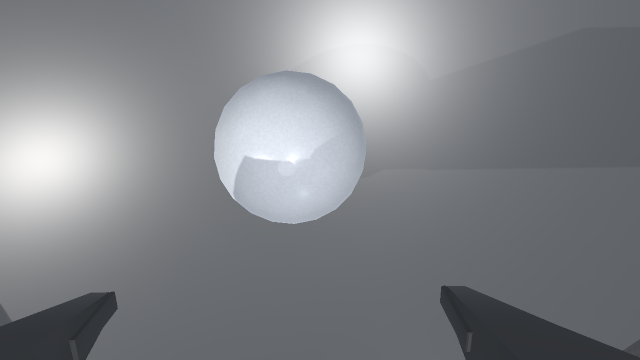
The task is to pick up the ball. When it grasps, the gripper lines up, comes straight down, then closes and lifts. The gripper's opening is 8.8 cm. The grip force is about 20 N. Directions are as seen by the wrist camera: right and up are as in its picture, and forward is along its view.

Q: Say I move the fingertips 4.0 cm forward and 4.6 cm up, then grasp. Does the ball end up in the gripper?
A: Yes

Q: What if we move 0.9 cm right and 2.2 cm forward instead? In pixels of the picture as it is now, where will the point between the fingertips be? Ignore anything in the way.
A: (313, 277)

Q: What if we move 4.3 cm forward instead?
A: (290, 264)
